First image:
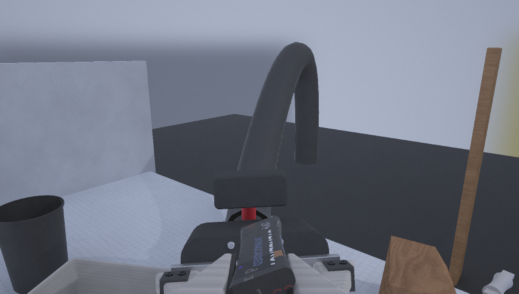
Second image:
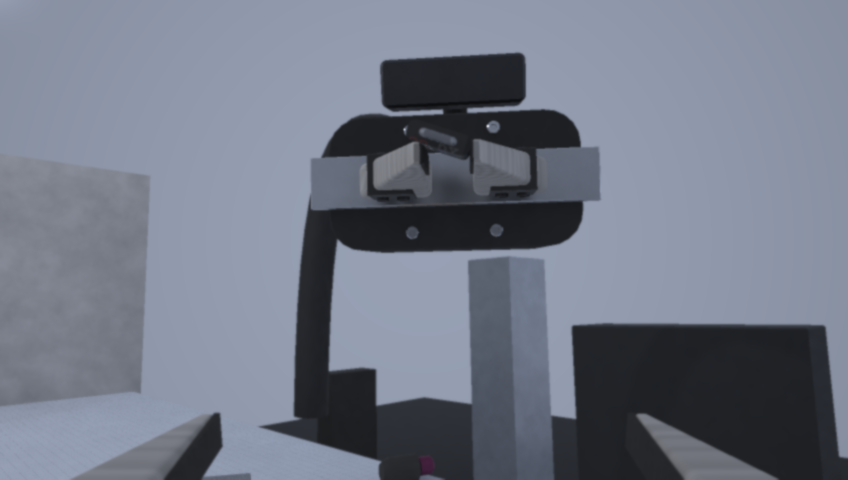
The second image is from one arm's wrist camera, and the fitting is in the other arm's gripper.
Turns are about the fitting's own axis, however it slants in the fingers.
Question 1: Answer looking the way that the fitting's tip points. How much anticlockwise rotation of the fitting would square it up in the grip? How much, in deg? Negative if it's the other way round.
-20
